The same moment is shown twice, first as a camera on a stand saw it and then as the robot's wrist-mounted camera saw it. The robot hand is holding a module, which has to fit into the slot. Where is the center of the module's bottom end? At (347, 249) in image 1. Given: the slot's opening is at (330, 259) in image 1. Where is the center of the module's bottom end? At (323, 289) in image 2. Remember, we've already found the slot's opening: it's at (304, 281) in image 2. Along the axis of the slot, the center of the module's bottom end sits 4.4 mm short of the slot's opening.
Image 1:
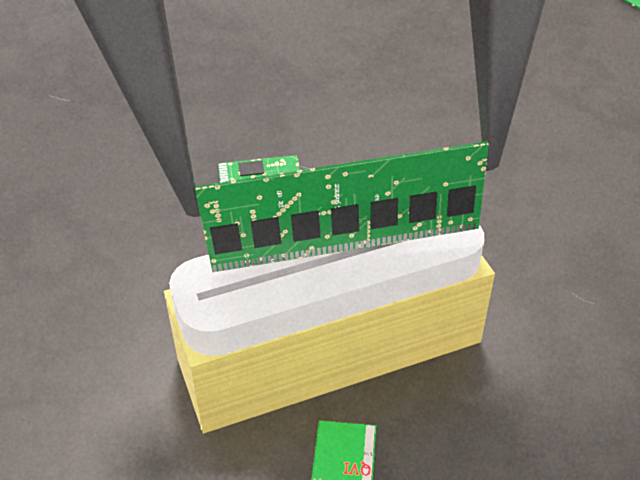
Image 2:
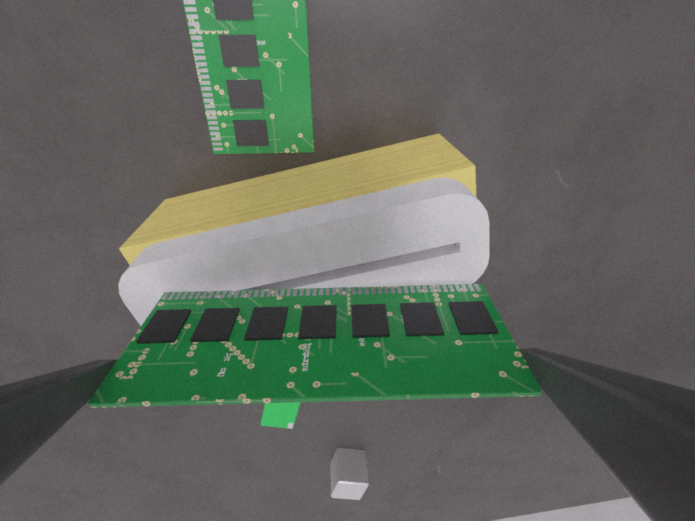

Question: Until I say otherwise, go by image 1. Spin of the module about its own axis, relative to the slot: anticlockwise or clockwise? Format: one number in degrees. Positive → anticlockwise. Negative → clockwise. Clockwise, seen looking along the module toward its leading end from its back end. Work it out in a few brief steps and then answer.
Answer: Across its leading end, its midline runs from (219, 270) to (471, 229)
Matched to the slot, that would run from (224, 288) to (462, 212)
So it's rolled about 11° clockwise
Answer: -11
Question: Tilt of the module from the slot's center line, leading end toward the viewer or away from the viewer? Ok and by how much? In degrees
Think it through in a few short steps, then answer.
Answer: Leading end at (347, 249)
30 mm back along its center line: (344, 188)
If it were straight, that would be at (348, 188)
The difference has a component of 0.1 px toward the viewer
At about 1.96 px/mm, that's 0.1 / 1.96 = 0.1 mm
Its back end leans asin(0.1 / 30) = 0° that way
Answer: 0°
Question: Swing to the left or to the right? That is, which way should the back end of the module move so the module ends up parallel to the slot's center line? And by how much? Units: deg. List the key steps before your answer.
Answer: Leading end at (347, 249)
30 mm back along its center line: (344, 188)
If it were straight, that would be at (348, 188)
The difference has a component of 4.0 px to the left
At about 2.94 px/mm, that's 4.0 / 2.94 = 1.4 mm
Its back end leans asin(1.4 / 30) = 3° that way, so its leading end points to the right
Answer: Right, 3°
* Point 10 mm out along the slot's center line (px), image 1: (330, 239)
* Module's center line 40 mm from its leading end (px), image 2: (314, 398)
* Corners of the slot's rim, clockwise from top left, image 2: (156, 308), (457, 242), (458, 252), (161, 316)
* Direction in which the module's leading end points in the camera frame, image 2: [-0.01, -0.53, 0.85]
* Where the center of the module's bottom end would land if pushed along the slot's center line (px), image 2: (323, 281)
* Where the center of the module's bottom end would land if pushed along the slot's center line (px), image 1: (346, 257)
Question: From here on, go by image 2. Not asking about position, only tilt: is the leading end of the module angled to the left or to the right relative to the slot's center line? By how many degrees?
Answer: Right, 3°
